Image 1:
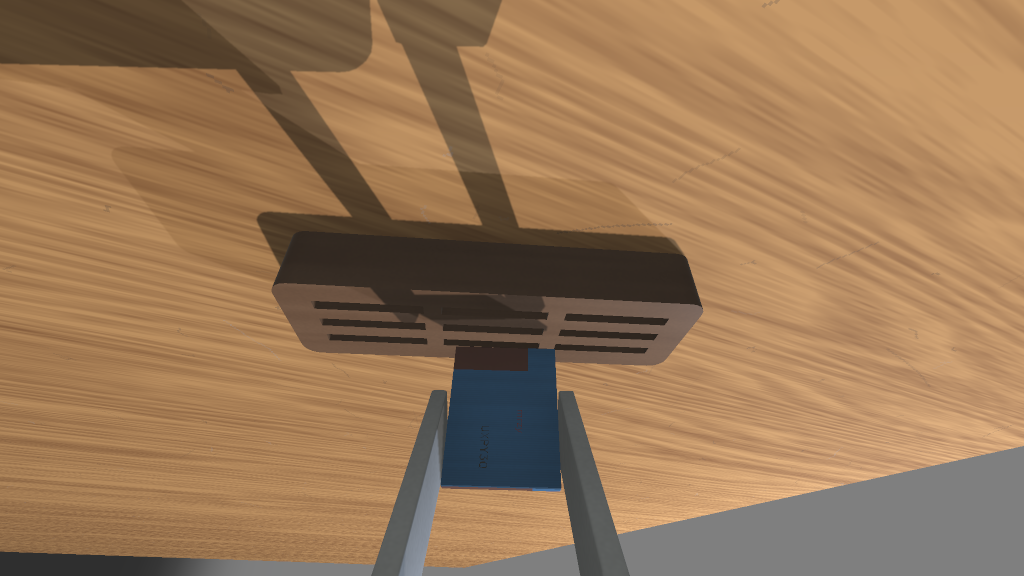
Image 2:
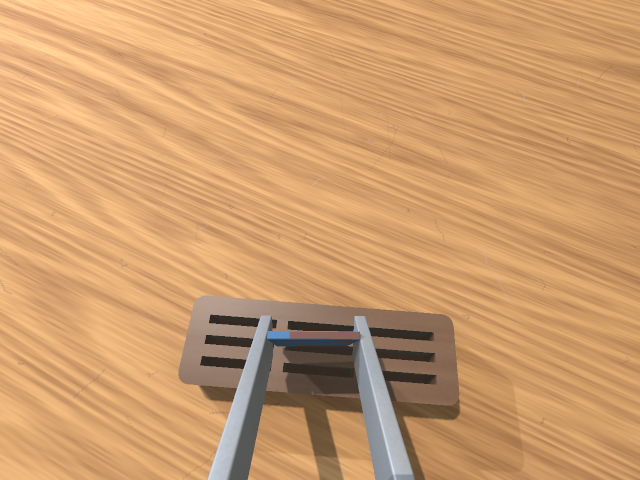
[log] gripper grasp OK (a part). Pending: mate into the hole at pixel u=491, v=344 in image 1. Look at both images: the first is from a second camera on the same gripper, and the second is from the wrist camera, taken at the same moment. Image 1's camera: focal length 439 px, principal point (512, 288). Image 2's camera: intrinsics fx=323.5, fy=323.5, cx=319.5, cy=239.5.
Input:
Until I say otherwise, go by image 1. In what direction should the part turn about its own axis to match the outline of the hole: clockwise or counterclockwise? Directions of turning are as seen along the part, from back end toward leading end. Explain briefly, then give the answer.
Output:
Across its leading end, its midline runs from (456, 348) to (554, 350)
Matched to the hole, that would run from (456, 346) to (553, 352)
So it's rolled about 4° counterclockwise
Answer: clockwise
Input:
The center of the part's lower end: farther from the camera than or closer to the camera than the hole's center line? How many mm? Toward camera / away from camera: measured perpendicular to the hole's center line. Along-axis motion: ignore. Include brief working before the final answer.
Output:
Leading end at (505, 349), hole at (491, 344)
Gap along the axis ≈ 4.8 mm
Pushed straight in, it lands at (505, 332)
Its miss has a component of 11.8 px closer to the camera
Scale that way ≈ 1.96 px/mm
Offset = 11.8 / 1.96 = 6.0 mm
Answer: closer, 6.0 mm
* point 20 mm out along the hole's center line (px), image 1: (489, 419)
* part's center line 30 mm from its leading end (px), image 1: (501, 478)
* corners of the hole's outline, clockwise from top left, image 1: (443, 339), (539, 343), (538, 349), (443, 345)
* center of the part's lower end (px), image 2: (311, 343)
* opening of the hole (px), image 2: (321, 327)
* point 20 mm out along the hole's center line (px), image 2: (323, 318)
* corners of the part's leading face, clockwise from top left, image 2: (277, 340), (345, 340), (345, 346), (276, 346)
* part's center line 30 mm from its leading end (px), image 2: (313, 335)
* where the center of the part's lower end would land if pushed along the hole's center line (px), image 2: (311, 344)
